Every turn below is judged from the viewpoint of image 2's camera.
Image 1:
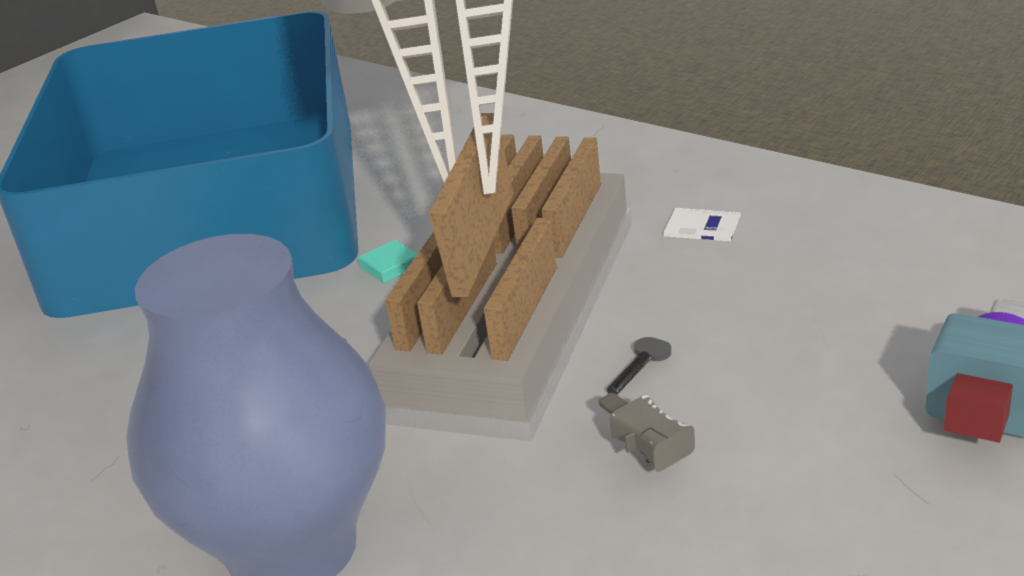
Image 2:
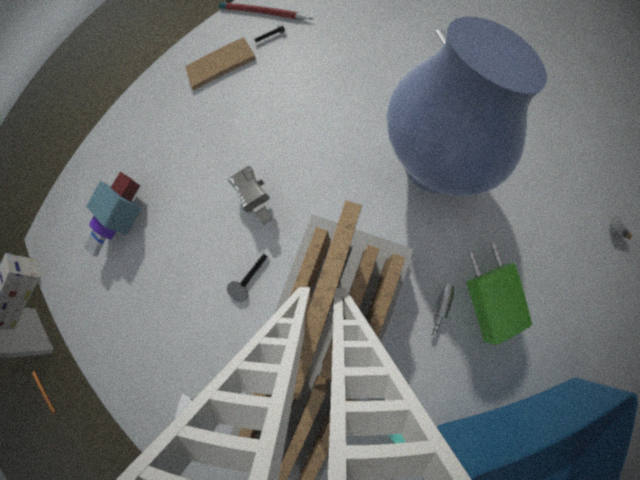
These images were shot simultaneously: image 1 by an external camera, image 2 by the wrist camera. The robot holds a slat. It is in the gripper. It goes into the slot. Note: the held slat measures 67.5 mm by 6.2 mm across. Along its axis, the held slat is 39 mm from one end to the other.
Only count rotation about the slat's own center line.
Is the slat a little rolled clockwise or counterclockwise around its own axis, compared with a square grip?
clockwise
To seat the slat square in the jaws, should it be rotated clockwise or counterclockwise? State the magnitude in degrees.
17° counterclockwise
